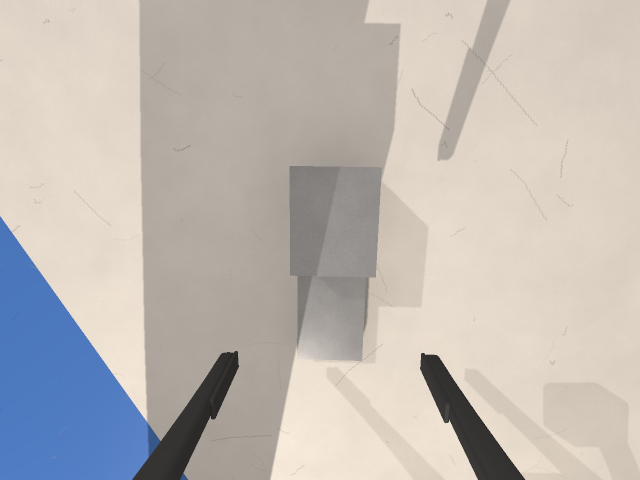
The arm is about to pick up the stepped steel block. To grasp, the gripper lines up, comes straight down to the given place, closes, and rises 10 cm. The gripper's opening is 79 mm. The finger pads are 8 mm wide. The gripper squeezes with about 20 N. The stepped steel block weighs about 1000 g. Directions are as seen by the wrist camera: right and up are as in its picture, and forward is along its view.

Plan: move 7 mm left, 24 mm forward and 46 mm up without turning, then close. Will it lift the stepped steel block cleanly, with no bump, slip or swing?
Yes

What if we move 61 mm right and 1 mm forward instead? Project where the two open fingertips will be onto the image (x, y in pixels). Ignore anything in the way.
[378, 358] and [561, 360]
